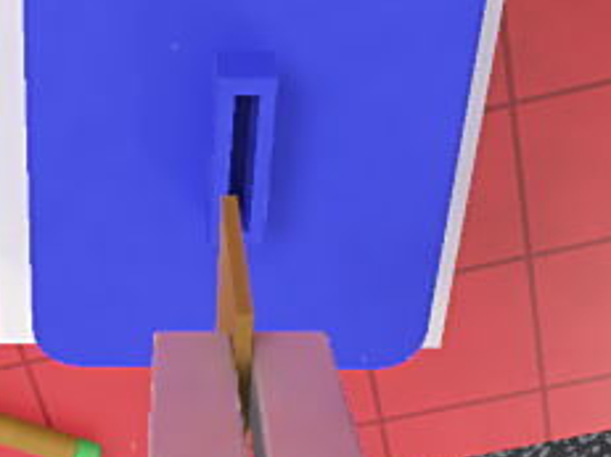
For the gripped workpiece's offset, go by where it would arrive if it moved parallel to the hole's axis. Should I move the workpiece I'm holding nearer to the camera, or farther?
I should move it farther.

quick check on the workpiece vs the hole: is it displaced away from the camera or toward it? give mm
toward the camera, 5 mm

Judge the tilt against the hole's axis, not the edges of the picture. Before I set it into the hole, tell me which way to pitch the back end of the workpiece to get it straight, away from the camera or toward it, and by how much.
Away from the camera by 4°

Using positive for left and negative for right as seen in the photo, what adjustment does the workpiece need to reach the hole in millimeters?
-5 mm

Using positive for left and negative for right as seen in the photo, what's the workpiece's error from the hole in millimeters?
+5 mm
